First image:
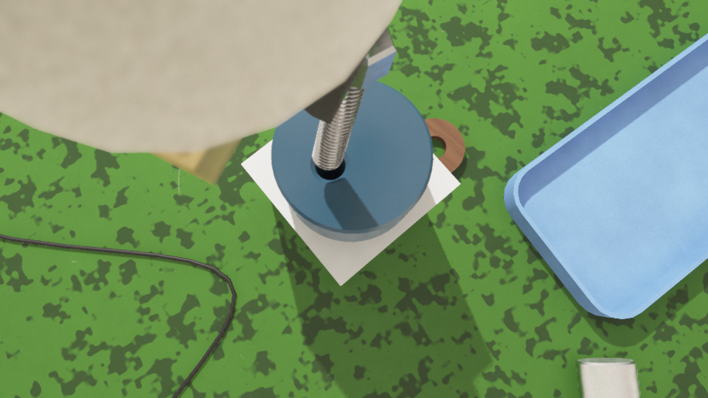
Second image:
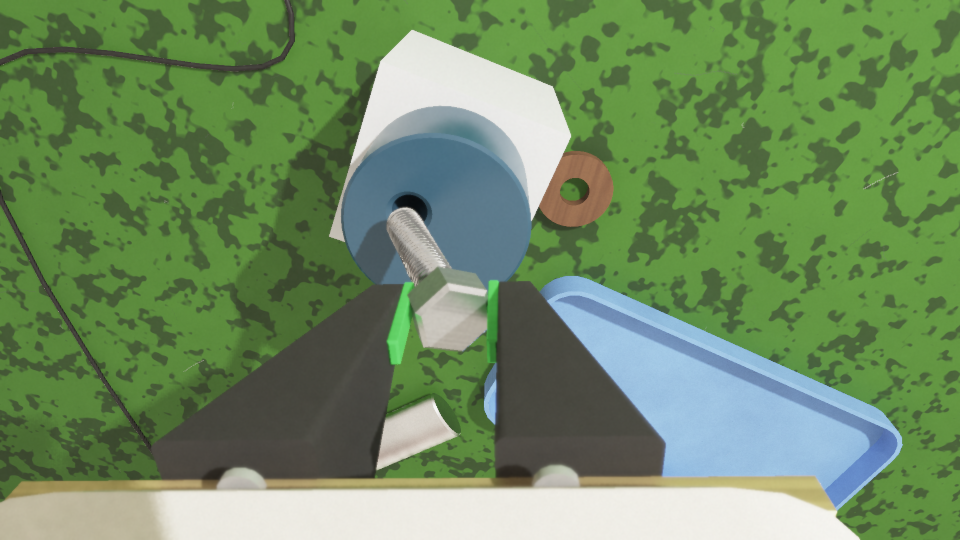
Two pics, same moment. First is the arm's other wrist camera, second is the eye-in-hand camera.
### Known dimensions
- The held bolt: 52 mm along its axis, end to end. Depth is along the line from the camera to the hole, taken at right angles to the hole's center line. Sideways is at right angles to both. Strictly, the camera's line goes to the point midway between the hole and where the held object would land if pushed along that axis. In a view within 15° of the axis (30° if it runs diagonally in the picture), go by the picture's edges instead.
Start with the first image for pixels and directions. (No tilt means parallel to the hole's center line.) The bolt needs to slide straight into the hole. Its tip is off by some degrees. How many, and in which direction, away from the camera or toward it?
16.4 degrees, toward the camera.

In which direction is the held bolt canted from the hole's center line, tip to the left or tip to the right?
left

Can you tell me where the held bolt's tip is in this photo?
(327, 157)

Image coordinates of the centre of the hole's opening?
(330, 164)

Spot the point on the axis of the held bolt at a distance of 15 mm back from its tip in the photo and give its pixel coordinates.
(334, 130)

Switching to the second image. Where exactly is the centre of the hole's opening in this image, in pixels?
(408, 213)

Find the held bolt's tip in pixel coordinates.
(403, 223)

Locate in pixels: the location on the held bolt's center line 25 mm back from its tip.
(425, 263)

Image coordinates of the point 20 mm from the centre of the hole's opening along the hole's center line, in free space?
(398, 243)

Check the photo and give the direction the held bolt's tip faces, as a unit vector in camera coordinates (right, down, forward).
[-0.32, -0.45, 0.84]

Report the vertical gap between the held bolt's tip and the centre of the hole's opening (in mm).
8.3 mm

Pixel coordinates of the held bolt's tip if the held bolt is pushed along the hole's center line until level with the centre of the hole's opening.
(407, 211)

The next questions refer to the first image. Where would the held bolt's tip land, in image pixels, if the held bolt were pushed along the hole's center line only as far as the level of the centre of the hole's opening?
(328, 164)

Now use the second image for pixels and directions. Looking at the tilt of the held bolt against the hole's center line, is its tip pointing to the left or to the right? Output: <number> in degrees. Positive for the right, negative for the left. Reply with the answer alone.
-19.0

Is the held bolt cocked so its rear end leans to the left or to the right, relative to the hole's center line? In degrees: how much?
right, 19.0°
